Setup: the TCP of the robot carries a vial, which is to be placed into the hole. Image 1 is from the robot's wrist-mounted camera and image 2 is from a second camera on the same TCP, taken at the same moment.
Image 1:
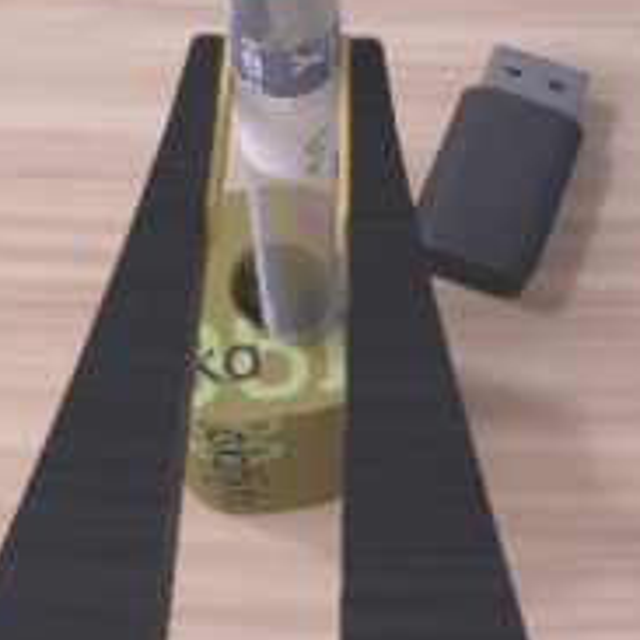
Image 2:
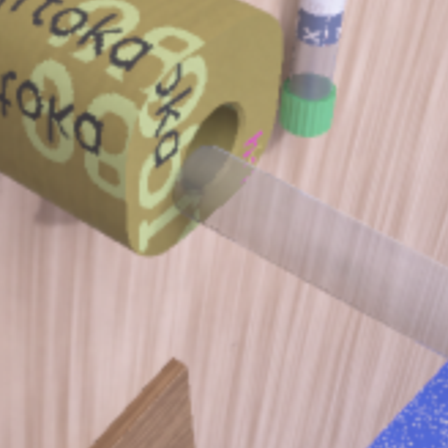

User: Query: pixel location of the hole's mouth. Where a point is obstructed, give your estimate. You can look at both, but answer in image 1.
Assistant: (282, 284)
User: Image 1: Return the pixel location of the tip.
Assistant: (301, 313)
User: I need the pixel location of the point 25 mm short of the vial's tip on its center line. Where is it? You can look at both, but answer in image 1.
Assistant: (296, 239)
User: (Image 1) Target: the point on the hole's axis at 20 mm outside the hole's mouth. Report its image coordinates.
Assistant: (278, 223)
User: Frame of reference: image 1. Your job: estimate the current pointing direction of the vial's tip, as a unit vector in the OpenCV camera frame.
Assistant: [0.04, 0.56, 0.83]
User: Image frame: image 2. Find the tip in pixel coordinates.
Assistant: (193, 177)
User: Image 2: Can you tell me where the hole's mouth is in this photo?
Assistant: (214, 149)
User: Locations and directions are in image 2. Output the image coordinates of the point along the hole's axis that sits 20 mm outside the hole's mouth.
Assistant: (321, 206)
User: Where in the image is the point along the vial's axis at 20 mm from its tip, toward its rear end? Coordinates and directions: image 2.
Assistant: (301, 234)
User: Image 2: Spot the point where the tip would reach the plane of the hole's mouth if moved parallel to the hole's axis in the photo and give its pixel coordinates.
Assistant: (192, 176)
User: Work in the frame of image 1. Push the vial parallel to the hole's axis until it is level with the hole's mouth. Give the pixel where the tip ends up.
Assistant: (301, 313)
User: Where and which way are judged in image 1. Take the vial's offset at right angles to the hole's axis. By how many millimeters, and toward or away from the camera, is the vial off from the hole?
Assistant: 4.8 mm toward the camera.
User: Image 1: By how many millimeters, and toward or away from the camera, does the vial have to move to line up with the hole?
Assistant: 4.8 mm away from the camera.
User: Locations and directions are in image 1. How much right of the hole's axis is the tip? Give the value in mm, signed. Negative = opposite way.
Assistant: 2.6
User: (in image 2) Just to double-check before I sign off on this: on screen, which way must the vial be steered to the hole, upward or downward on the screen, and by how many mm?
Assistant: Upward, 5.1 mm
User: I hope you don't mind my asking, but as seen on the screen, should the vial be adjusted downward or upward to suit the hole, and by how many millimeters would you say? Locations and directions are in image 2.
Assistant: Upward, 5.1 mm
